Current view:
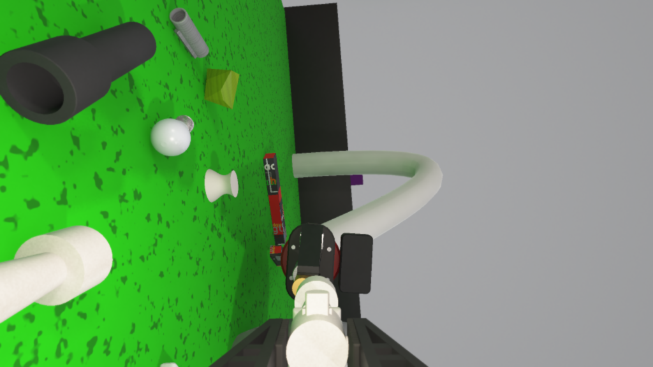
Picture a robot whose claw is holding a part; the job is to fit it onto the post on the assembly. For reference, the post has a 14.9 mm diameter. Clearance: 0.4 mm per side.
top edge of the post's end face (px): [302, 278]
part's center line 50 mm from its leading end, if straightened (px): [315, 321]
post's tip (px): [302, 288]
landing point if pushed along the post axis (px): [316, 275]
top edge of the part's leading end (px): [316, 275]
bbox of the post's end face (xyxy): [292, 278, 312, 298]
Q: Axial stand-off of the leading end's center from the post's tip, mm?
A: Unclear from nearly end-on: probably 64 to 94 mm. A side view would settle it.
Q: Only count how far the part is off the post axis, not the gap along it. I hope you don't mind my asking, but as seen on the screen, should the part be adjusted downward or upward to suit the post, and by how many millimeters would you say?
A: Downward, 9.3 mm
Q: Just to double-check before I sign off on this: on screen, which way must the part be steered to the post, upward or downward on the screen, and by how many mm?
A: Downward, 9.3 mm
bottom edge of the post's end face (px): [302, 298]
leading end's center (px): [316, 295]
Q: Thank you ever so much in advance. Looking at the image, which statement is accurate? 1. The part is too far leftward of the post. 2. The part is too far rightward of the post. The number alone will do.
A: 2
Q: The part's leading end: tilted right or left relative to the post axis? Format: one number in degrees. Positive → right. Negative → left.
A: -1
